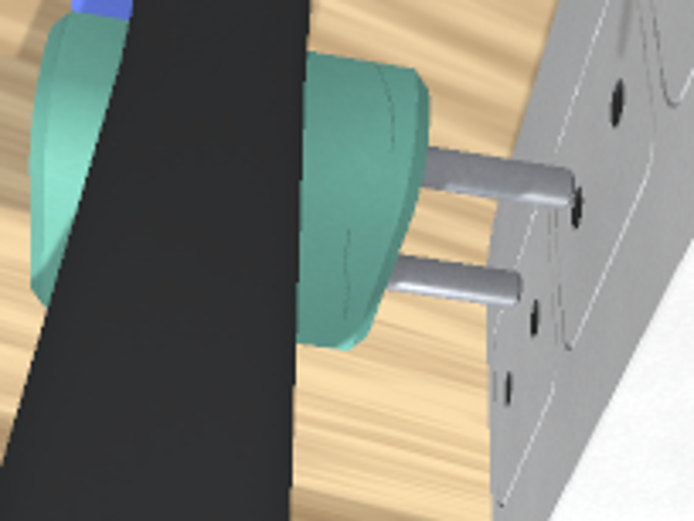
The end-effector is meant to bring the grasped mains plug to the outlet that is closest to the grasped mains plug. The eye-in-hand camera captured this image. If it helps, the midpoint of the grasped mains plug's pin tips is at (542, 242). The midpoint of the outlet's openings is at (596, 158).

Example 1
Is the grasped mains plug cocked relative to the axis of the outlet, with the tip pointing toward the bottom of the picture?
yes
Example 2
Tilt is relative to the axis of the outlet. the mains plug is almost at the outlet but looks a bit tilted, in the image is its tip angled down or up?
its tip is angled down.
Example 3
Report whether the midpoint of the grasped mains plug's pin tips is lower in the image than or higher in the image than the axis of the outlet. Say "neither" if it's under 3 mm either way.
lower
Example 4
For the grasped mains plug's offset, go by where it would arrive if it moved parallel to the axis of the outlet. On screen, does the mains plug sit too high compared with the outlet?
No
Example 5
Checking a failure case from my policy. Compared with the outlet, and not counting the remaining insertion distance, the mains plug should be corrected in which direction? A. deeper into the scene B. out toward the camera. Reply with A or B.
A
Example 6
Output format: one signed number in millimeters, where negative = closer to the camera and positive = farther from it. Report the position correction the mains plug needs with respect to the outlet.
9
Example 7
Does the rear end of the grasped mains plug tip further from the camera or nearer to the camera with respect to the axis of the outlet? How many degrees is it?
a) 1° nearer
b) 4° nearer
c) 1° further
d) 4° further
b
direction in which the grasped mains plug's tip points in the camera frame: [0.98, 0.15, 0.13]
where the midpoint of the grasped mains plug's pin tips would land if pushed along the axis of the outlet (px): (605, 248)
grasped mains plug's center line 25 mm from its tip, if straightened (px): (317, 222)
